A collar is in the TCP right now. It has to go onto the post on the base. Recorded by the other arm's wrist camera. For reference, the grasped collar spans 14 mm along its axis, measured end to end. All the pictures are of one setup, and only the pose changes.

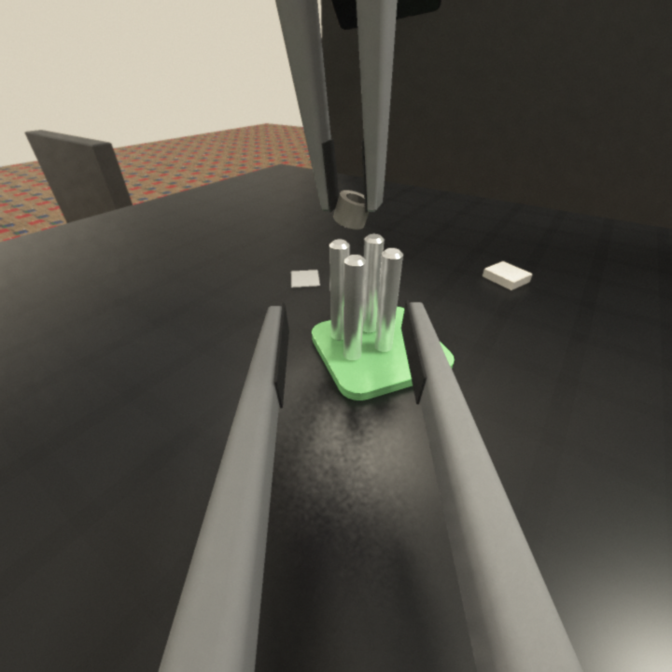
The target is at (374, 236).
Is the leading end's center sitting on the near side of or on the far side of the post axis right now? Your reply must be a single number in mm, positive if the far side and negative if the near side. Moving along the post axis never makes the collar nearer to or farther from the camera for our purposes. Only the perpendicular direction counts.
13.2

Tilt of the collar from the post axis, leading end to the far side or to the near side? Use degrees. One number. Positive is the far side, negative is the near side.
4

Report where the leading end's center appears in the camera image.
(348, 221)

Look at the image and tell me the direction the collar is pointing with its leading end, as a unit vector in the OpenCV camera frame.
[-0.28, 0.71, 0.65]

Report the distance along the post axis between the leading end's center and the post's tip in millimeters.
3.6 mm

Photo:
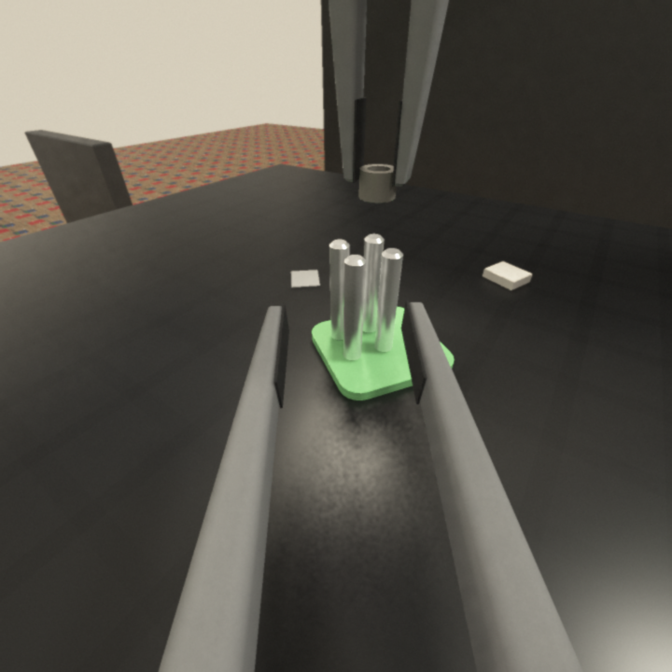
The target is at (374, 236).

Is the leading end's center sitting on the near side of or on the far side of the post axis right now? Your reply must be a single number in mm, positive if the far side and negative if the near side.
0.0

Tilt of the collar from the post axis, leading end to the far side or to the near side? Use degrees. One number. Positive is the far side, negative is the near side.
0

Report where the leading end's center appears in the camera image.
(376, 197)

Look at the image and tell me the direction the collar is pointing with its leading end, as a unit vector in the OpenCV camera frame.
[0.00, 0.79, 0.61]

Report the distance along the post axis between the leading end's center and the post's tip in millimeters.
21.1 mm

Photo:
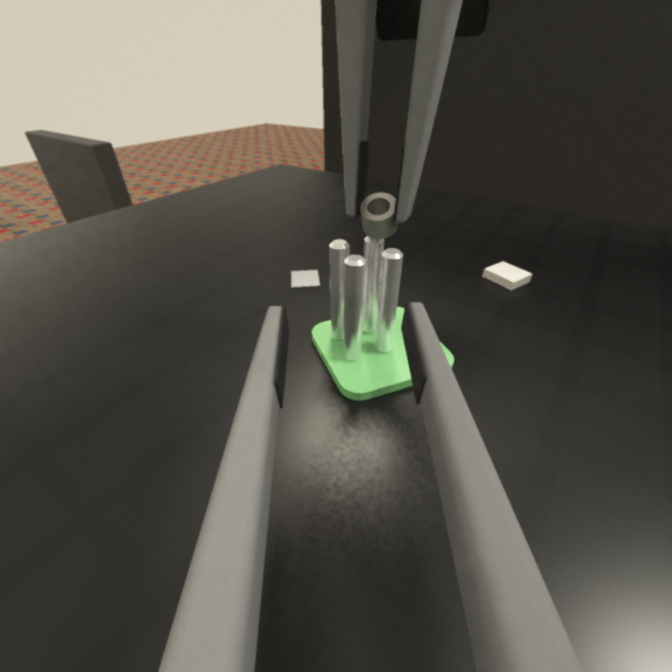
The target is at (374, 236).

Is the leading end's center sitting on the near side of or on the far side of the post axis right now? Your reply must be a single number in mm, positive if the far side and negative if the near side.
-1.0

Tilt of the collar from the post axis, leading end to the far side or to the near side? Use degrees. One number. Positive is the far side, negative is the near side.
28

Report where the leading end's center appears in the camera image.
(380, 225)

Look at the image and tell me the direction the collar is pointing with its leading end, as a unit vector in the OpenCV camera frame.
[0.18, 0.43, 0.89]

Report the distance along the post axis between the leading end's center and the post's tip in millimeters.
6.6 mm

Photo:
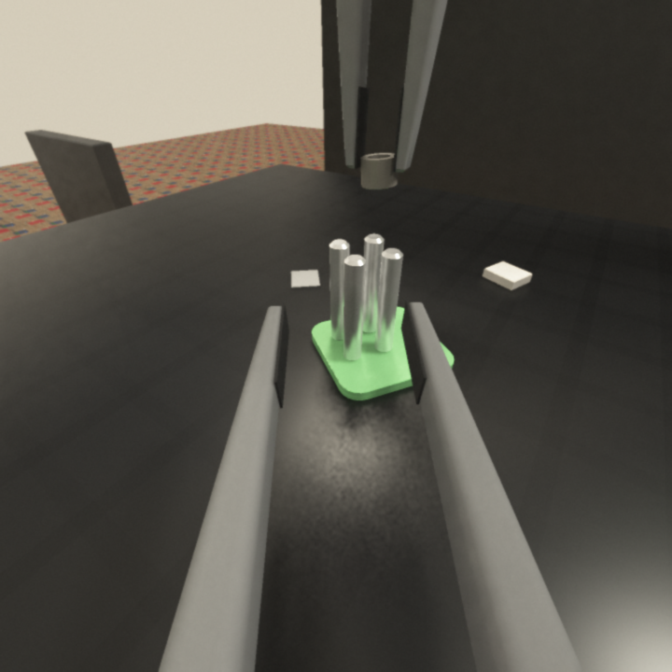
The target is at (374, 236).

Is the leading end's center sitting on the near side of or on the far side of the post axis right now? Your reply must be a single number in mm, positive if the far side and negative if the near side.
9.0

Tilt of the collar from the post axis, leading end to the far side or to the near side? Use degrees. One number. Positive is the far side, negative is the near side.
-2

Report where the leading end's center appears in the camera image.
(379, 185)

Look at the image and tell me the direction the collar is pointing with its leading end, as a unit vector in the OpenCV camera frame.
[0.08, 0.81, 0.58]

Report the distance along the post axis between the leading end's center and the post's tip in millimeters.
24.8 mm

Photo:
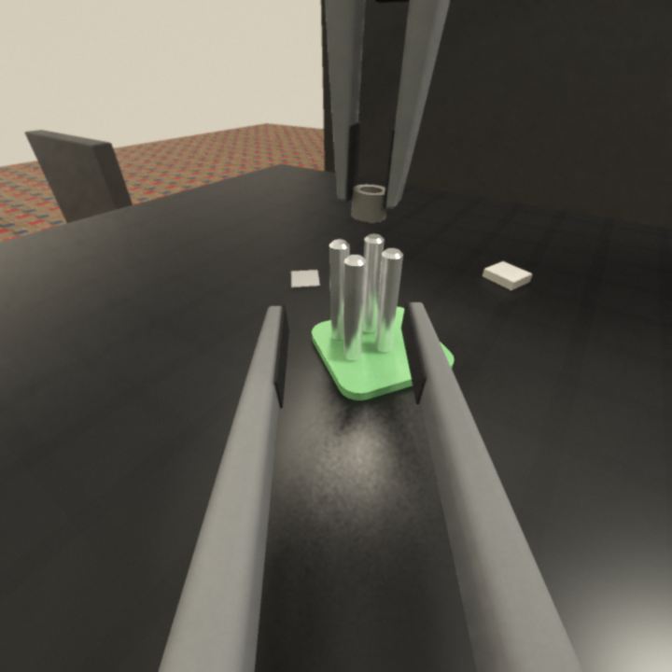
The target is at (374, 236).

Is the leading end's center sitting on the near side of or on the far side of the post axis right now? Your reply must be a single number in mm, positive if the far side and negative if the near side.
1.5

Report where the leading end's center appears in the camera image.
(368, 216)

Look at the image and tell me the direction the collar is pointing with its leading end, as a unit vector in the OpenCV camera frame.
[-0.05, 0.79, 0.61]

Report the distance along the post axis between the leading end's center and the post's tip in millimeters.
10.6 mm

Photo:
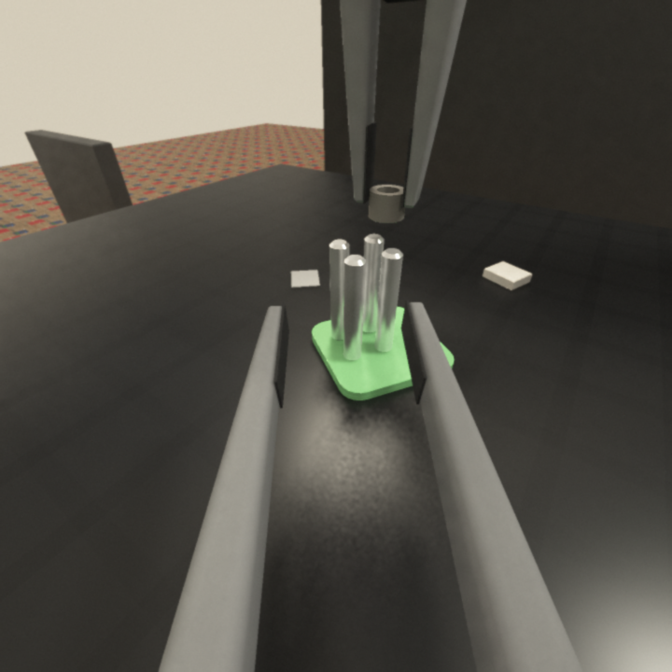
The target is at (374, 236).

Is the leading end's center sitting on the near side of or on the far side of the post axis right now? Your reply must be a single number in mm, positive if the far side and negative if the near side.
-1.1

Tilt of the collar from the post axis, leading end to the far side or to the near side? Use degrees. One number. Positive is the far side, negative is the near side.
0

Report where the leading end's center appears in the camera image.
(386, 217)

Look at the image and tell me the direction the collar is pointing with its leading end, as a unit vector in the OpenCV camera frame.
[0.00, 0.79, 0.61]

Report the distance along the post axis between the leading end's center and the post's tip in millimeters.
11.4 mm
